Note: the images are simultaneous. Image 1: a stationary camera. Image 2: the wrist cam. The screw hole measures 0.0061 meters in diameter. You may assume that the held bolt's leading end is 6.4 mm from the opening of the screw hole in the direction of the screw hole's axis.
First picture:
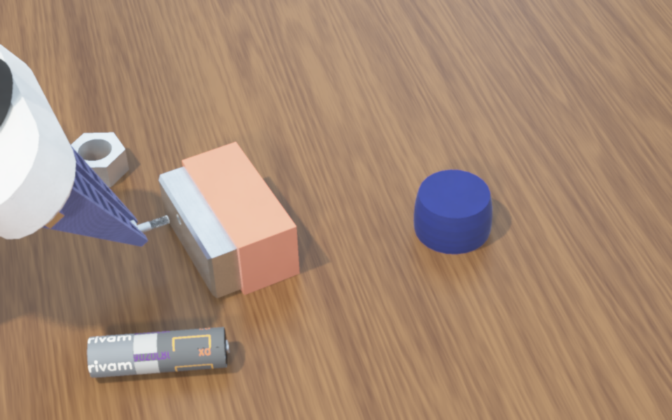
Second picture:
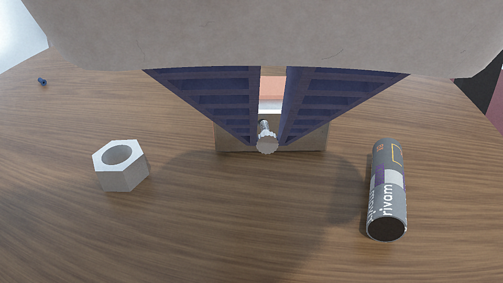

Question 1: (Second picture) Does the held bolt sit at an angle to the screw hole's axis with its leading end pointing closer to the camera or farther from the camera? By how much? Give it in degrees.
farther, 2°

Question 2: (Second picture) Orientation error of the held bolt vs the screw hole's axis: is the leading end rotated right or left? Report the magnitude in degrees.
left, 2°

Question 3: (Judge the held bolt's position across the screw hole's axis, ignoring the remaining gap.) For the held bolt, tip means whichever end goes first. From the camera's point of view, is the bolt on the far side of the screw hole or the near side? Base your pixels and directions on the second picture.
The near side

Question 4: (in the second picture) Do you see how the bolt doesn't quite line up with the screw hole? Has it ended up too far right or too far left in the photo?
It's ended up too far right.
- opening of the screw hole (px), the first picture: [178, 219]
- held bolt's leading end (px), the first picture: [167, 219]
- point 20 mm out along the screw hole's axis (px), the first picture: [145, 231]
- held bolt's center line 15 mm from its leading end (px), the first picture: [142, 228]
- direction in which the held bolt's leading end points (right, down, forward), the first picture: [0.88, -0.32, 0.36]
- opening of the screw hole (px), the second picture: [262, 123]
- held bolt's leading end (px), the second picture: [264, 123]
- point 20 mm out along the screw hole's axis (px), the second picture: [263, 141]
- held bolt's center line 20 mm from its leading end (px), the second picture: [267, 141]
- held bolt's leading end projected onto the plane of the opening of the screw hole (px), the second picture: [263, 118]
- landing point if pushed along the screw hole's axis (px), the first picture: [178, 215]

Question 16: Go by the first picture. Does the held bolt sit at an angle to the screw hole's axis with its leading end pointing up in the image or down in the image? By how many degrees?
0°
